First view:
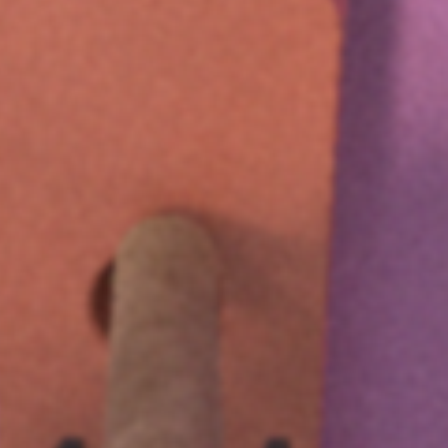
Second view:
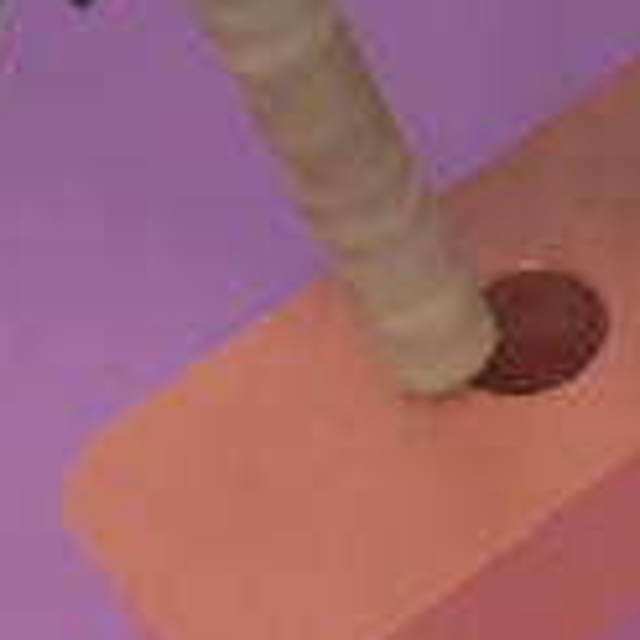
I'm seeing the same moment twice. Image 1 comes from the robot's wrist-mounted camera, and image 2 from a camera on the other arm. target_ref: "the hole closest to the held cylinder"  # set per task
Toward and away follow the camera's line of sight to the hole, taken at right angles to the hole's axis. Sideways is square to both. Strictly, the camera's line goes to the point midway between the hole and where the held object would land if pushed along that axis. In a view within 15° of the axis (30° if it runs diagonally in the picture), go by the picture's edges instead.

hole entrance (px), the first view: [155, 307]
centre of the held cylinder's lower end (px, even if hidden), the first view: [166, 255]
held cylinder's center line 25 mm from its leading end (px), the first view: [164, 411]
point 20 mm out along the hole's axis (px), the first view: [117, 434]
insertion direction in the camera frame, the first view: [-0.06, -0.39, 0.92]
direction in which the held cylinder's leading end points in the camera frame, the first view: [-0.18, -0.39, 0.90]
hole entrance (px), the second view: [527, 328]
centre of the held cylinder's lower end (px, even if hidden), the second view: [444, 354]
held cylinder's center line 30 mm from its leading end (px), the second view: [288, 54]
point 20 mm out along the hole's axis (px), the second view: [460, 154]
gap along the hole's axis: 1.8 mm
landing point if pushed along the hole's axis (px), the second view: [450, 369]
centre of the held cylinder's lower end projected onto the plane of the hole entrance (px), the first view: [169, 245]
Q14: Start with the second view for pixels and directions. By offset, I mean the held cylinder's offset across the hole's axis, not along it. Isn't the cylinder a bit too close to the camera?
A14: Yes
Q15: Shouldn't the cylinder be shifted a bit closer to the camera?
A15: No
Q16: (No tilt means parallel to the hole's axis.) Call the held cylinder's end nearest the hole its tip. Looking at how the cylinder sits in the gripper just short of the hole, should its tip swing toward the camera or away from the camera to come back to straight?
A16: Its tip should swing 7° away from the camera.
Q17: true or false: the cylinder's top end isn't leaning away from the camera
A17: false
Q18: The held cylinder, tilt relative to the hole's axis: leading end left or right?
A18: right
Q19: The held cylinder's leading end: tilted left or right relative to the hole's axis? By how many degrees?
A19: right, 3°
